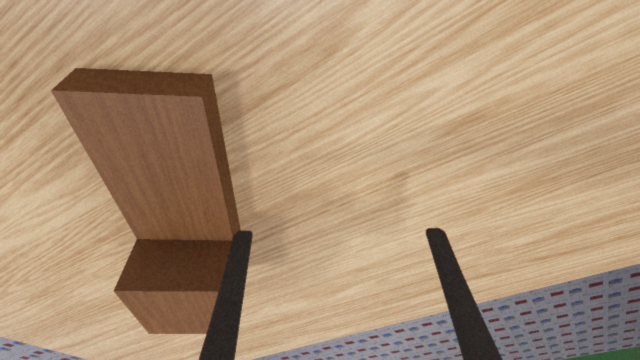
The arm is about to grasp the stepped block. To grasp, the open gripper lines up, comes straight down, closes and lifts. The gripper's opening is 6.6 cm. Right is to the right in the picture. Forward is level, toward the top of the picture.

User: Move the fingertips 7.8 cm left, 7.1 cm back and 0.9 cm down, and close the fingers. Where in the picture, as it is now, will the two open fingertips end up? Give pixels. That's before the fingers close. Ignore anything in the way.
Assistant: [130, 299] and [251, 297]

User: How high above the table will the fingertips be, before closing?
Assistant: 3.1 cm

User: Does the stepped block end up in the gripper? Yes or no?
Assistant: Yes

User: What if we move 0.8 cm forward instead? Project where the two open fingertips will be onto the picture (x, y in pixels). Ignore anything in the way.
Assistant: [249, 220] and [430, 217]

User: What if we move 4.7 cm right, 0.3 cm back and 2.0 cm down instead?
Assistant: [369, 196] and [520, 195]

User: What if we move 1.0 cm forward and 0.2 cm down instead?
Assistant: [249, 212] and [430, 210]

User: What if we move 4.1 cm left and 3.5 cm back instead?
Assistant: [173, 281] and [319, 278]

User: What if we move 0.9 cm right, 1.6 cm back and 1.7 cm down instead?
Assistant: [283, 223] and [428, 221]
